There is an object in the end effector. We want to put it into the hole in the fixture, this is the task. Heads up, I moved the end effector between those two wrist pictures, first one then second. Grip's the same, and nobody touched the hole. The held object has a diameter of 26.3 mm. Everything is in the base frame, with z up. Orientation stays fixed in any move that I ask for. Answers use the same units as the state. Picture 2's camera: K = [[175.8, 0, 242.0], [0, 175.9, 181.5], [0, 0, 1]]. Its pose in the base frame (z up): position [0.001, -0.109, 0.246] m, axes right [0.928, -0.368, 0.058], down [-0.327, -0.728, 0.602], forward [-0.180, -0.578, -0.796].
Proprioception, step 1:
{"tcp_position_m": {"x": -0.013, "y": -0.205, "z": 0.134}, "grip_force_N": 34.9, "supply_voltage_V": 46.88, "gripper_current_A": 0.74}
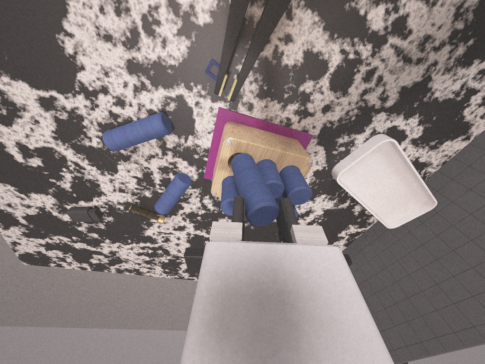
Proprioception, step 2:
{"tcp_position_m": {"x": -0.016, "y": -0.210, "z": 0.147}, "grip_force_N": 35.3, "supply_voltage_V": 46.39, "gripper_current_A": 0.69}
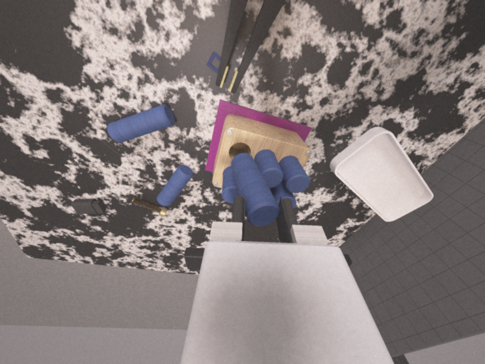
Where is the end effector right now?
{"x": -0.016, "y": -0.210, "z": 0.147}
